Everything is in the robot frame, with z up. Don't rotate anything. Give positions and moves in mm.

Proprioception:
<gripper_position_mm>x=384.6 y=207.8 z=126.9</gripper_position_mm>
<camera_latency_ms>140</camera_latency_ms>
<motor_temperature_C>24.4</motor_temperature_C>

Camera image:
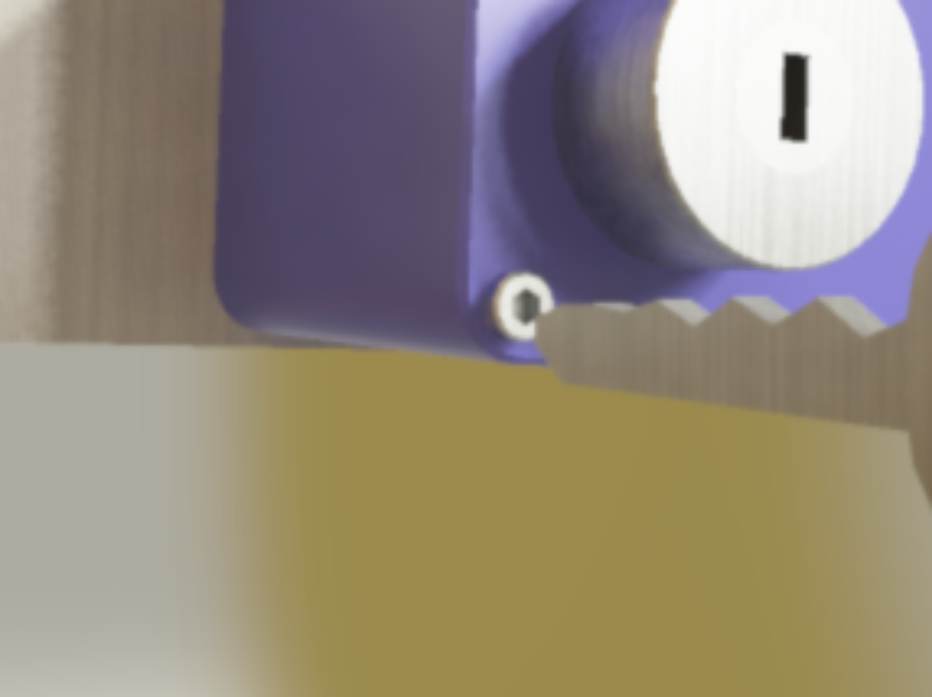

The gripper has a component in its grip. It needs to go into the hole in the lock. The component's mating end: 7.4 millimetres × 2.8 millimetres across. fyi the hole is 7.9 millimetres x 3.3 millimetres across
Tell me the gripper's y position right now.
207.8
